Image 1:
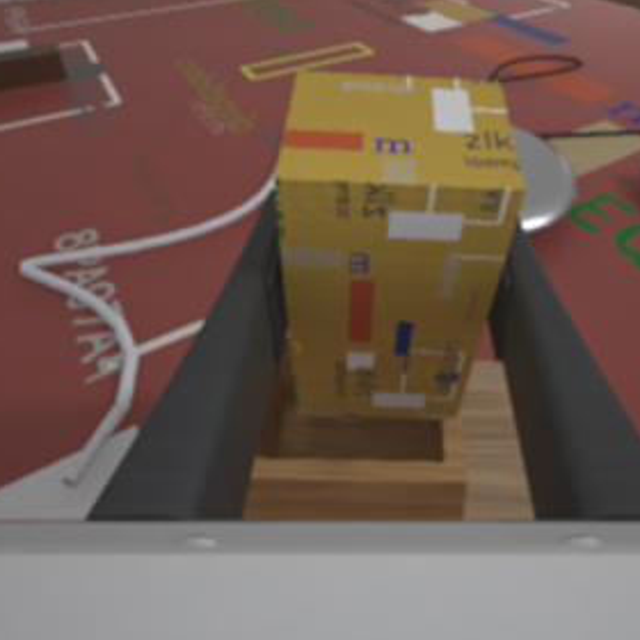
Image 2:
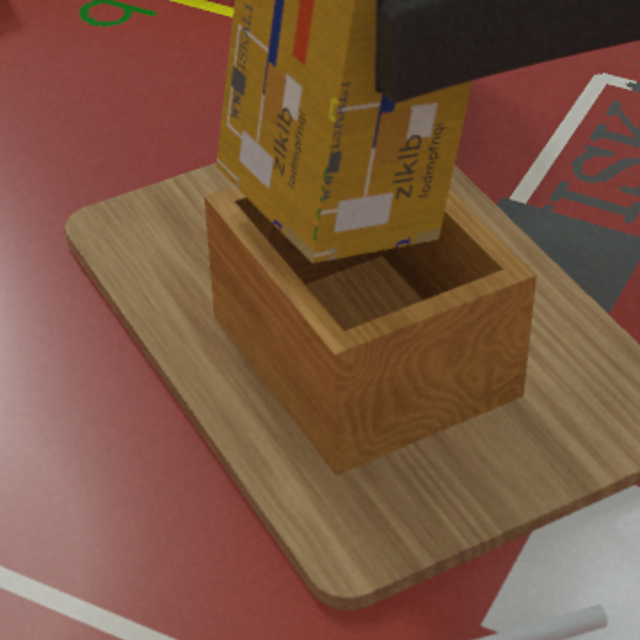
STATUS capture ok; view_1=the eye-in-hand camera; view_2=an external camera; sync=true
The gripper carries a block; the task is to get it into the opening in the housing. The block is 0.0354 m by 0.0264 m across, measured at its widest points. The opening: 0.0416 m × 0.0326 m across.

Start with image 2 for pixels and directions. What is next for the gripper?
Swing the block's tail end 9 deg to the left and 9 deg toward the viewer, pivoting on its tip. Move the block 7.3 mm to the right and 2.7 mm toward the viewer. Then guide it straight in.
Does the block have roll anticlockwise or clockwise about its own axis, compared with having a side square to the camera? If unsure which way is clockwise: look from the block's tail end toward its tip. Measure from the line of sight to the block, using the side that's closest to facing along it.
anticlockwise
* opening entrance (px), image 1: [352, 393]
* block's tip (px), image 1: [378, 361]
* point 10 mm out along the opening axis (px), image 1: [351, 364]
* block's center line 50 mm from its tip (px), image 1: [390, 223]
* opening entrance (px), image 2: [365, 234]
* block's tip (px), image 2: [325, 202]
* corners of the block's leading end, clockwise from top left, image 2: [215, 167], [336, 148], [438, 240], [312, 263]
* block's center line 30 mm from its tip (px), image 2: [350, 48]
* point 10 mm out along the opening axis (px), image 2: [365, 190]
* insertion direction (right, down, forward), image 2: [0.01, 0.70, 0.72]
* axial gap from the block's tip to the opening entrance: 5.2 mm
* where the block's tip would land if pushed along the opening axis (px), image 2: [325, 225]
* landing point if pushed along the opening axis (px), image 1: [378, 376]
